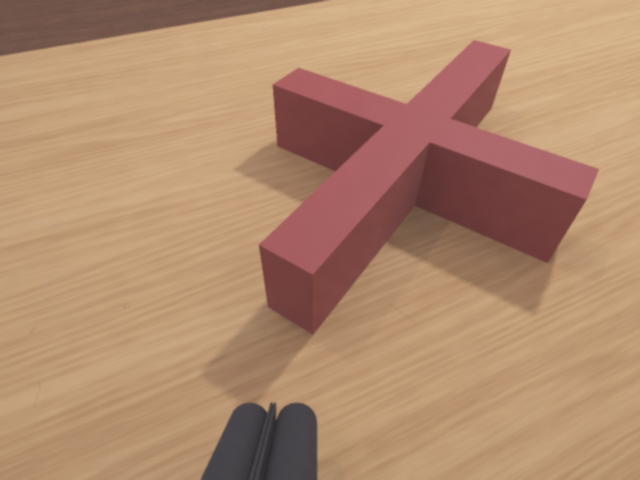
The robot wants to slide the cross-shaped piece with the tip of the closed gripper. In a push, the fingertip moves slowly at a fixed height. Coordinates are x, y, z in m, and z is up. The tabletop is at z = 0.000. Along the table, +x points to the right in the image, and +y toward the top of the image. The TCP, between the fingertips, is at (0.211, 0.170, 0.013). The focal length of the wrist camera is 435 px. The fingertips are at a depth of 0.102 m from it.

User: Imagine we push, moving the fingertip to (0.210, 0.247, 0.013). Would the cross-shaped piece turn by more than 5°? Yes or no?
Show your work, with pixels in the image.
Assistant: The push goes from (273, 445) to (285, 215).
In the image, it goes mostly up.
The center of mass is at (410, 155). Projected to the push's height, it's at (409, 161).
The push's line passes left of the center of mass.
Pushing up, left of the center of mass, turns it clockwise.
Answer: Yes

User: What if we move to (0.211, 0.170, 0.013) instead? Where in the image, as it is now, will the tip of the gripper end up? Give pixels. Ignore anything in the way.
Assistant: (273, 448)

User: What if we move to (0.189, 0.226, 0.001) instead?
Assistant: (222, 282)

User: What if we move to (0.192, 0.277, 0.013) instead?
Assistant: (244, 162)
